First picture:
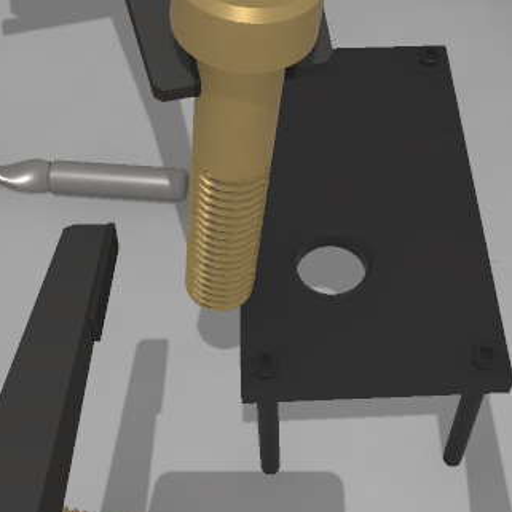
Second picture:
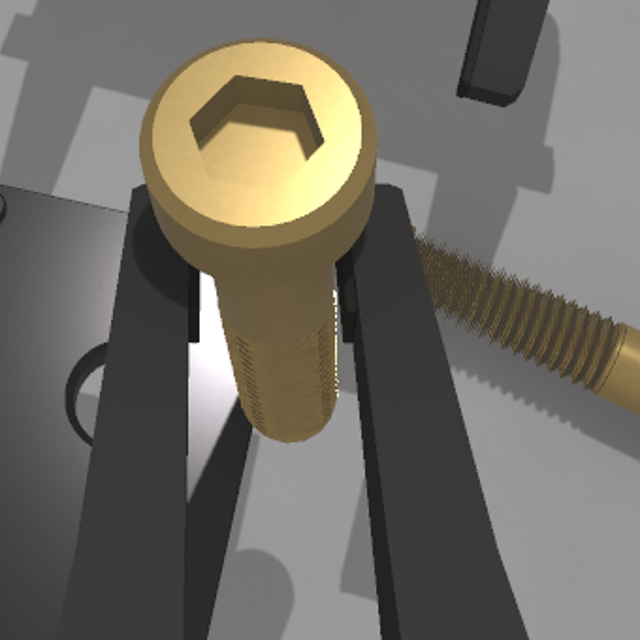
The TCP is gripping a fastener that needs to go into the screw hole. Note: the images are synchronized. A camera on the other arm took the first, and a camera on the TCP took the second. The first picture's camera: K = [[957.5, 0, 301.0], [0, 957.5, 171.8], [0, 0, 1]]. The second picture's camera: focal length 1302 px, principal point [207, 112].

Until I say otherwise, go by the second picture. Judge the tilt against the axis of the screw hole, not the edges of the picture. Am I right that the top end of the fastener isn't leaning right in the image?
Yes
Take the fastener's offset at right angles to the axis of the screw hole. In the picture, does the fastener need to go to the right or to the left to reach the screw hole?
It needs to go to the left.
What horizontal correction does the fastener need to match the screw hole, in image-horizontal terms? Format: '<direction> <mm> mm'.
left 26.8 mm
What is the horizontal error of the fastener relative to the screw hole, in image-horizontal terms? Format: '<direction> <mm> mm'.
right 26.8 mm
